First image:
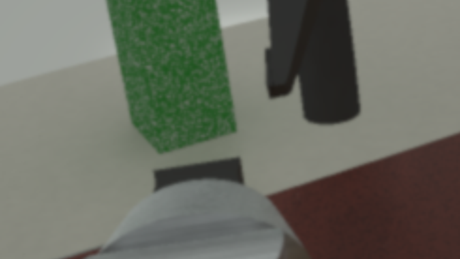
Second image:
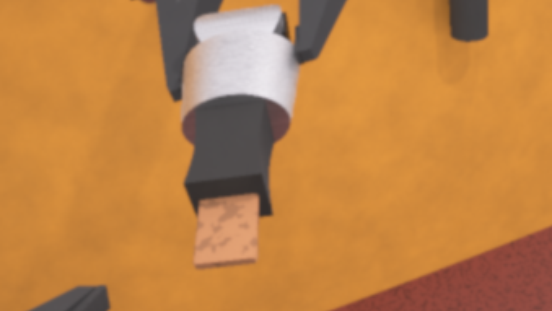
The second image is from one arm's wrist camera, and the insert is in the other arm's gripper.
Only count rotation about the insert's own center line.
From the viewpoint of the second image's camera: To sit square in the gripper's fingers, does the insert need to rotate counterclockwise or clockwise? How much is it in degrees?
10.3° counterclockwise
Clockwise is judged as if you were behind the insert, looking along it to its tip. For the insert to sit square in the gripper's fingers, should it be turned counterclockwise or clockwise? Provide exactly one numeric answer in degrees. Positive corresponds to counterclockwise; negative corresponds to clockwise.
-10.3
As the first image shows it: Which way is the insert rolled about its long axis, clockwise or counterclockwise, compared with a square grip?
counterclockwise
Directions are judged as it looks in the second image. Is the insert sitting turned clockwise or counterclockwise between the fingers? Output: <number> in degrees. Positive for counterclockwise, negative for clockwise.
-10.3
